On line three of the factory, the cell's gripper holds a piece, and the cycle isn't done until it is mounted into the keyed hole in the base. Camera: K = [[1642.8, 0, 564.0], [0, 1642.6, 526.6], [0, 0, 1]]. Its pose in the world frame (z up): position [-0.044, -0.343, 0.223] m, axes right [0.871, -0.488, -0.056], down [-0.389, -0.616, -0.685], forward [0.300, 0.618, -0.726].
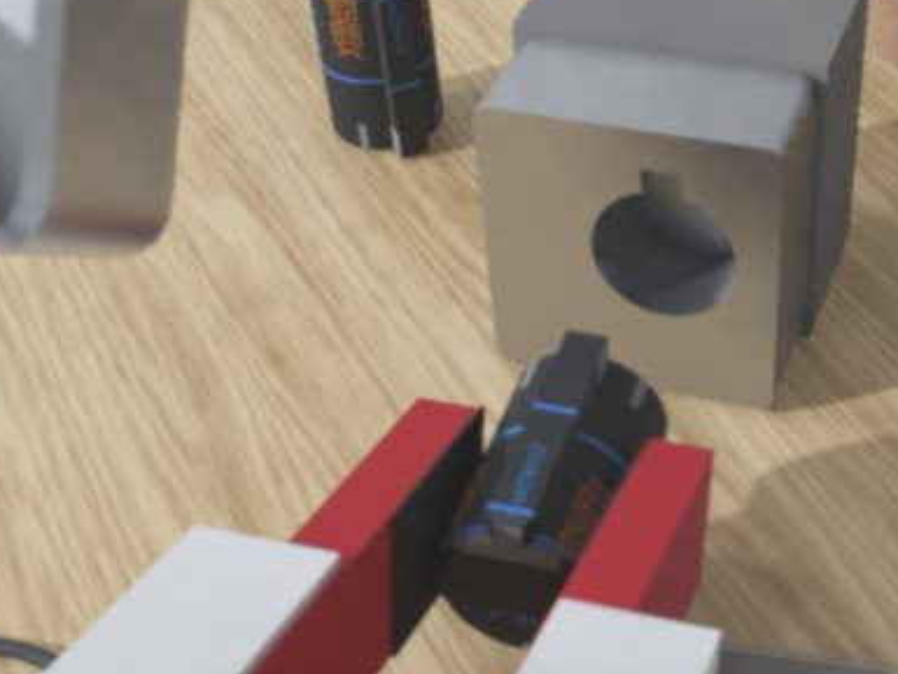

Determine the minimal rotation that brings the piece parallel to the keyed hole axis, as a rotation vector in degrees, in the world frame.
[-1, 1, -3]
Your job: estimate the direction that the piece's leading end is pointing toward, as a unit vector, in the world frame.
[0.72, 0.69, 0.01]
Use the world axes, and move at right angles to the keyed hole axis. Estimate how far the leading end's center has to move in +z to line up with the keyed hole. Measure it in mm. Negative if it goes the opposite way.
+4.0
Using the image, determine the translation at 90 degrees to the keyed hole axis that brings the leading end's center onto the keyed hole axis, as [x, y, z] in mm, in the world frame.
[0.5, -0.6, 4.0]
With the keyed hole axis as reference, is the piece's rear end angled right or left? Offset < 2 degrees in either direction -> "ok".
right
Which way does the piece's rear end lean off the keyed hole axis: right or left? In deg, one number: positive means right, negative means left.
+3
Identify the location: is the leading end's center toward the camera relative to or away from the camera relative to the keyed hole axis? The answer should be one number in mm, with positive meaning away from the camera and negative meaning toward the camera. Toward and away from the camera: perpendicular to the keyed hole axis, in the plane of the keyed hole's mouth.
+4.0
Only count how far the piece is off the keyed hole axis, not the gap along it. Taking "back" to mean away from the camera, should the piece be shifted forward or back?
forward
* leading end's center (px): [593, 408]
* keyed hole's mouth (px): [662, 256]
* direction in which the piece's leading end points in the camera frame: [0.29, -0.72, 0.63]
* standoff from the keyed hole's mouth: 34.3 mm
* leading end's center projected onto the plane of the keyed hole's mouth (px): [658, 274]
